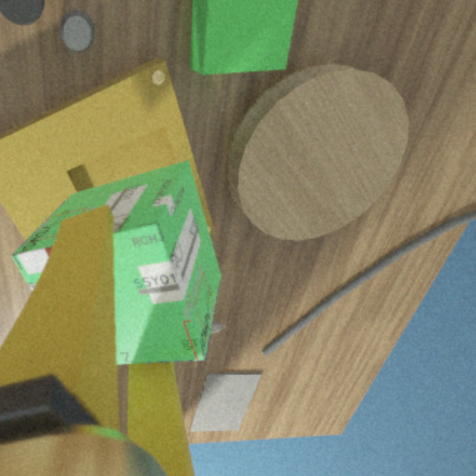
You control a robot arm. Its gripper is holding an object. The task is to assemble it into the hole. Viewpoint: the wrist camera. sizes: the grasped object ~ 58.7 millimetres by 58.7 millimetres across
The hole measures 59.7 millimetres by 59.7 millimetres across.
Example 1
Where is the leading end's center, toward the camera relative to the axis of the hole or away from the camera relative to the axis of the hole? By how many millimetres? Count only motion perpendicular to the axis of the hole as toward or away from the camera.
0 mm
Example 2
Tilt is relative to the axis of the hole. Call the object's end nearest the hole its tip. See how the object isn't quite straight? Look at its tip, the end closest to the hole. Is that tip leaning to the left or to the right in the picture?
Right
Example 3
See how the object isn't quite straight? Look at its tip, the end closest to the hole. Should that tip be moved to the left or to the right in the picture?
Left
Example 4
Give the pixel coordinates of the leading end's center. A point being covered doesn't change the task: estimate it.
[147, 234]
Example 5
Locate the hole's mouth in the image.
[134, 196]
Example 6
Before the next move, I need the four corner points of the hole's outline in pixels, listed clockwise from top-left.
[66, 171], [165, 126], [195, 219], [108, 254]
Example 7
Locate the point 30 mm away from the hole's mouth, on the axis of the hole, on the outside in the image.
[140, 218]
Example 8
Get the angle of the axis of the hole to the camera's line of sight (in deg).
23°
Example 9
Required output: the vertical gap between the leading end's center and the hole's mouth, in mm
50 mm
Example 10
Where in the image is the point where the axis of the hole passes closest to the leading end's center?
[144, 235]
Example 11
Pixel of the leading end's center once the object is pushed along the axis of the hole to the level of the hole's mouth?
[136, 195]
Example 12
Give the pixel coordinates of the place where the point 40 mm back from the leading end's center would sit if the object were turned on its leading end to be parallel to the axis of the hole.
[159, 280]
